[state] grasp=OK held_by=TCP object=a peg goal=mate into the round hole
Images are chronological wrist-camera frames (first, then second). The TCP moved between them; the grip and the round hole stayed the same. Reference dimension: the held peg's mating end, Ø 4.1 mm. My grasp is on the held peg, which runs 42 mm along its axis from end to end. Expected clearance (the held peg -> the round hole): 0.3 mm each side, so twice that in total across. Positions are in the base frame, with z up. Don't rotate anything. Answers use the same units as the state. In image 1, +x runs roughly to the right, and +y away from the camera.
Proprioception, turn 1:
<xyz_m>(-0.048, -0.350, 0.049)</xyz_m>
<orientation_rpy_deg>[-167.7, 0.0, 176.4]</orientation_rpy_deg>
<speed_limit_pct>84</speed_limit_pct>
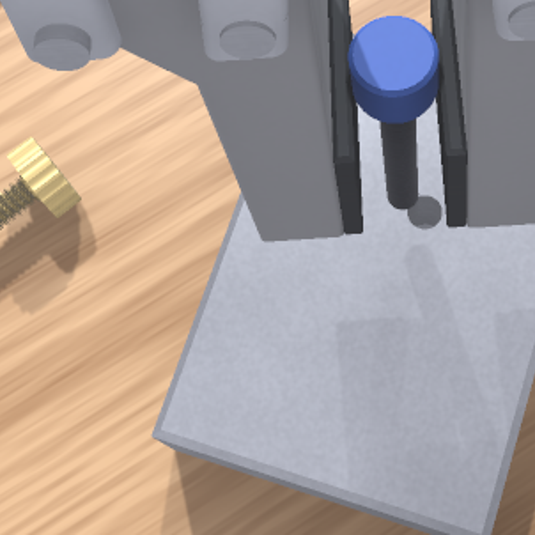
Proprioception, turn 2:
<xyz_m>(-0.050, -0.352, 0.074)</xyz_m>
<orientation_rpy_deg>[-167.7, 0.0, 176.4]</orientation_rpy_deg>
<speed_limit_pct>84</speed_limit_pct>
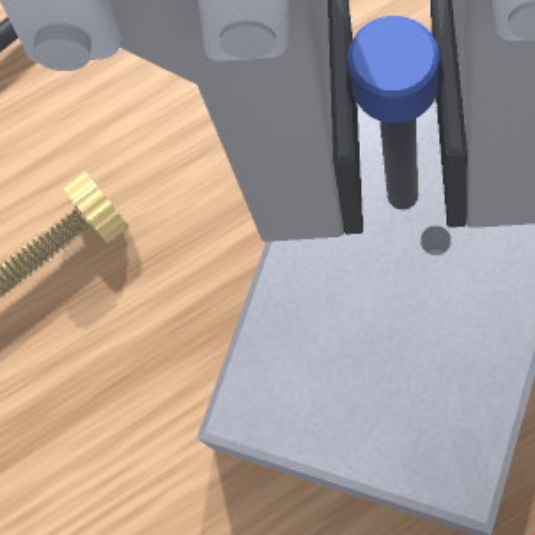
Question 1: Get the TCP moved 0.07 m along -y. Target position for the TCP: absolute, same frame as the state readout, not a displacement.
(-0.050, -0.422, 0.074)
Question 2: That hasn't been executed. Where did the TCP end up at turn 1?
(-0.048, -0.350, 0.049)
